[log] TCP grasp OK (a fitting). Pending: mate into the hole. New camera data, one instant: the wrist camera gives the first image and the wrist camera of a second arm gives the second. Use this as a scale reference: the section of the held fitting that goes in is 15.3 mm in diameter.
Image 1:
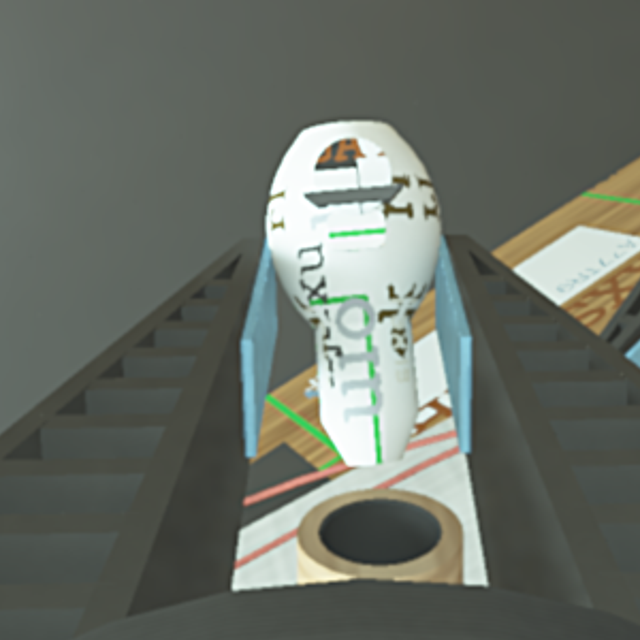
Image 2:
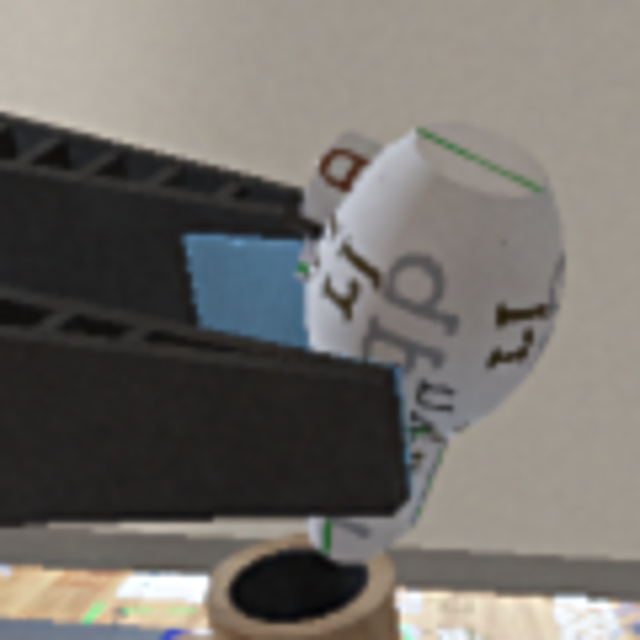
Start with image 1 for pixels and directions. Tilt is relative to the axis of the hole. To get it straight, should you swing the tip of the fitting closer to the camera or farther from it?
farther

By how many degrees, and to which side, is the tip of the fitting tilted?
5° to the right

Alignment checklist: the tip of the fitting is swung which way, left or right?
right

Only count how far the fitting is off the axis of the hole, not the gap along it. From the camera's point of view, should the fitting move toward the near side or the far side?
Toward the near side.

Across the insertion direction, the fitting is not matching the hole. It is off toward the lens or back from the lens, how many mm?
Back from the lens, 7.4 mm.

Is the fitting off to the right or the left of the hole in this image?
The left
